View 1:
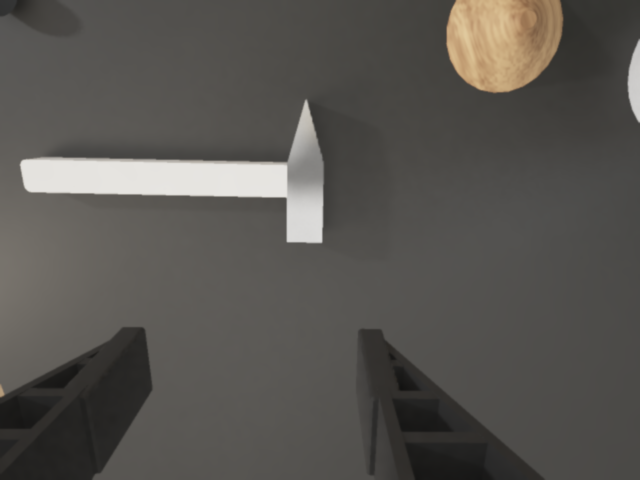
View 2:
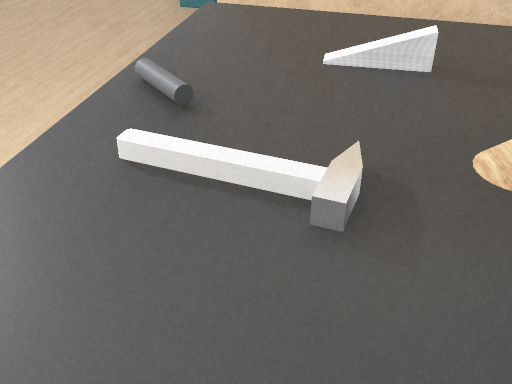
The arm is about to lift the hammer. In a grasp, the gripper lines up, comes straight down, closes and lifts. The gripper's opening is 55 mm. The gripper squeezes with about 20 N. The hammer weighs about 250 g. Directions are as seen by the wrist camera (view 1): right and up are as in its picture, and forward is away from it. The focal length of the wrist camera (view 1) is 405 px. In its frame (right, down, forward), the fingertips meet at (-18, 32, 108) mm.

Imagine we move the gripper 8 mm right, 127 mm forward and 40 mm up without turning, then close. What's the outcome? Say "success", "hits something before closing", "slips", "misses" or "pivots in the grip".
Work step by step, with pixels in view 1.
Open fingertips: (256, 225) and (350, 226)
Their height above the table: 27 mm
Way in: clear.
Between the pads: nothing. They close 6 mm short of it.
Answer: misses
